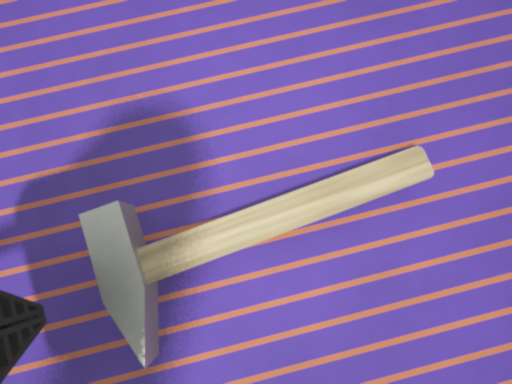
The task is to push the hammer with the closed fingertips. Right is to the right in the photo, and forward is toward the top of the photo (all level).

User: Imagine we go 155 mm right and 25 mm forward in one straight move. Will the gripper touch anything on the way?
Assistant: Yes
